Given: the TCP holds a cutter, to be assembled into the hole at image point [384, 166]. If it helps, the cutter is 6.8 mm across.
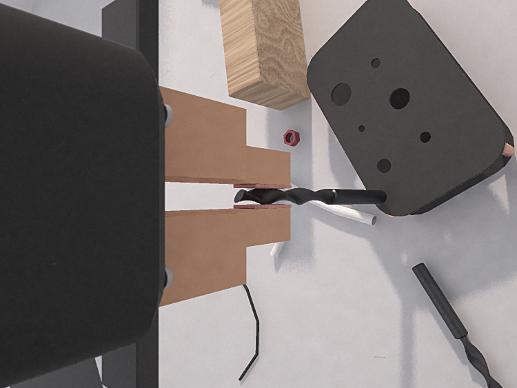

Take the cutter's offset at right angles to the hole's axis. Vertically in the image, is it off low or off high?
Low
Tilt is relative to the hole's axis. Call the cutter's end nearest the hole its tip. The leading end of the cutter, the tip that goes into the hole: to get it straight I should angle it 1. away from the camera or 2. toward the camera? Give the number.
1
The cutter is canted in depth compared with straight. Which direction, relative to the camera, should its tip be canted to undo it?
Away from the camera
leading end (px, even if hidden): (381, 197)
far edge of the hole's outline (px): (377, 165)
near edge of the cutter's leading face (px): (386, 197)
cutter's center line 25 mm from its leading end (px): (349, 196)
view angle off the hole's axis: 25°
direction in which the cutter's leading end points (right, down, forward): [0.75, 0.01, 0.66]
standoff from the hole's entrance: 2.7 mm
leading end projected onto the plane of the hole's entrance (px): (383, 197)
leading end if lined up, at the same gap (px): (381, 165)
